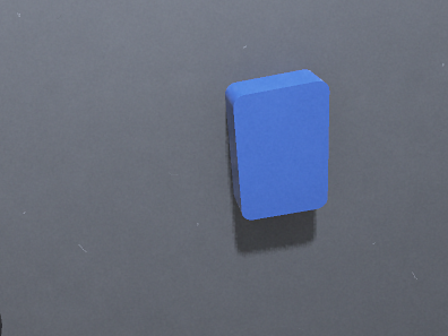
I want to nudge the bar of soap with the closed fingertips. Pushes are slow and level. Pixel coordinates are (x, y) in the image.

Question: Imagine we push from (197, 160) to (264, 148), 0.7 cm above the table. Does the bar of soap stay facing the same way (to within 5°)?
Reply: Yes.
